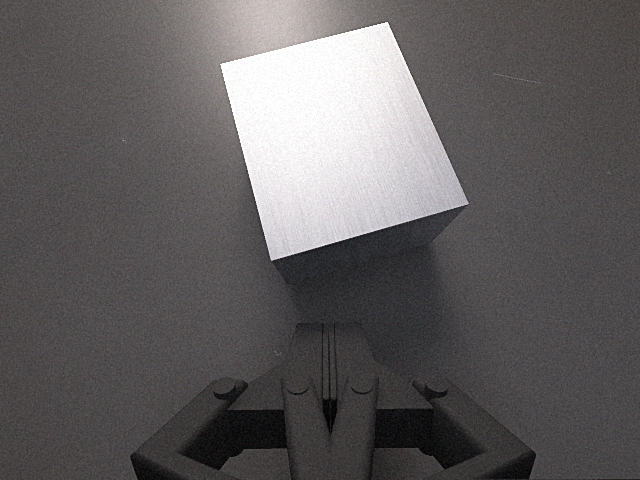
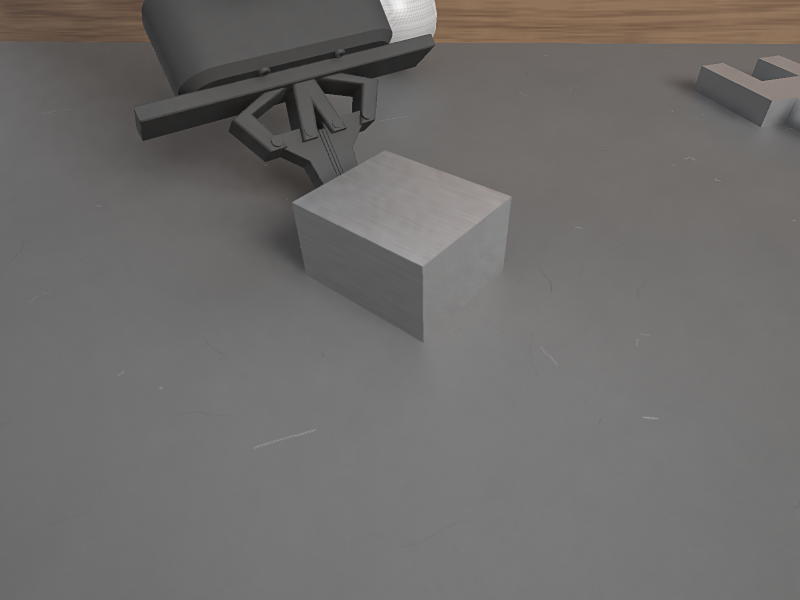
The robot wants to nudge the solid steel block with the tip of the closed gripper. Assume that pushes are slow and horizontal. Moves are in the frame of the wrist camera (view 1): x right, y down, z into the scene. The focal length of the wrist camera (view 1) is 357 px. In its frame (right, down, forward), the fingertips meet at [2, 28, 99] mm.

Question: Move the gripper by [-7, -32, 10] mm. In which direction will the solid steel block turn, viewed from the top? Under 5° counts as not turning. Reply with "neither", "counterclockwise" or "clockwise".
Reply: clockwise

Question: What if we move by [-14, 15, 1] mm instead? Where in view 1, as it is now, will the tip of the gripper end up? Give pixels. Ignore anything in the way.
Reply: [277, 392]

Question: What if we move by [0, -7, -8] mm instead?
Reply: [329, 320]
